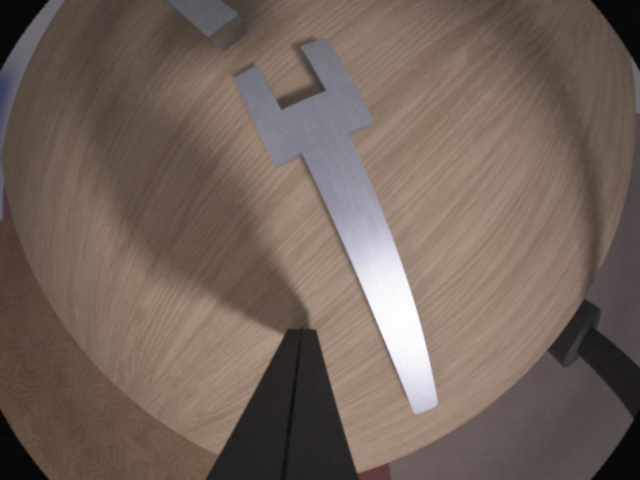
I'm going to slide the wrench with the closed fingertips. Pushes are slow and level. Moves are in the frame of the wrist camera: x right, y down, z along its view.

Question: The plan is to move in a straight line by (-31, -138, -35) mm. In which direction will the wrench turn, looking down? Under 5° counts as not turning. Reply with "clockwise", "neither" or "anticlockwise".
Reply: neither

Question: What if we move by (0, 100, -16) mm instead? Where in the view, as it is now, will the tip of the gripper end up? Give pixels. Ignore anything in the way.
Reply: (306, 463)

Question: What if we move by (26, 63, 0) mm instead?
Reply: (345, 416)

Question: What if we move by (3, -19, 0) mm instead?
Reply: (307, 304)

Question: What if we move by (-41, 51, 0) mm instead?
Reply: (243, 400)
